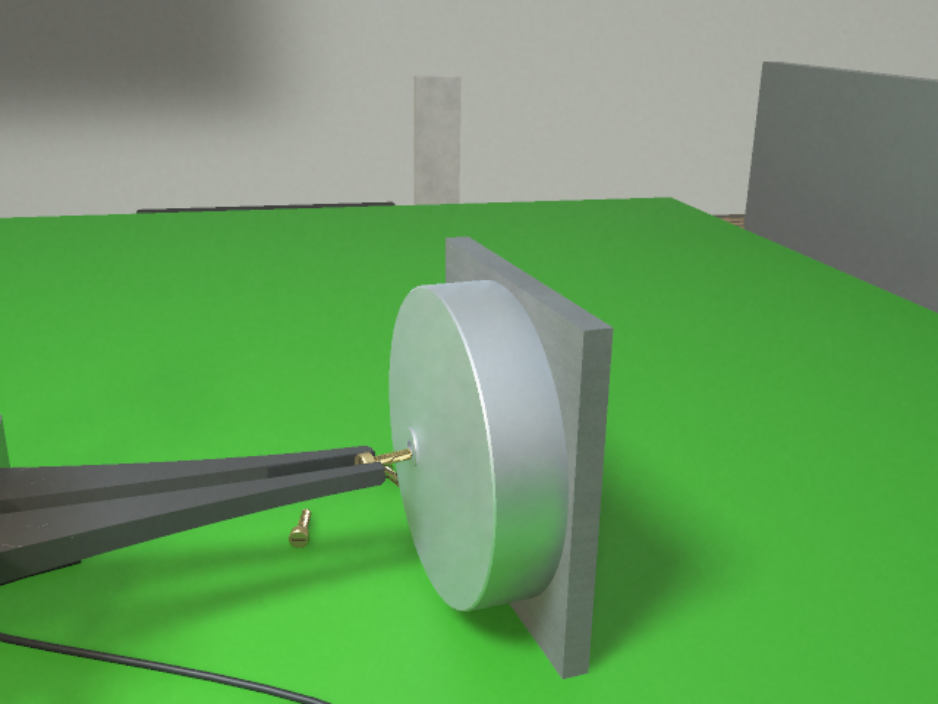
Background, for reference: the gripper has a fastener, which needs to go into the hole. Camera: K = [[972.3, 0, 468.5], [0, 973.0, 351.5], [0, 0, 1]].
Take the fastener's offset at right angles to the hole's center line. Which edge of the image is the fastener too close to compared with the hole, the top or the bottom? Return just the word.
bottom
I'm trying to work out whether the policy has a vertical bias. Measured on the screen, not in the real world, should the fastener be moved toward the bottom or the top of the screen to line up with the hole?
Top
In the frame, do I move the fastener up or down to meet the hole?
up
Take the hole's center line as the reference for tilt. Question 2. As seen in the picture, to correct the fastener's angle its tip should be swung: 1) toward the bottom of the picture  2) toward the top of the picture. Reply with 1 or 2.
1
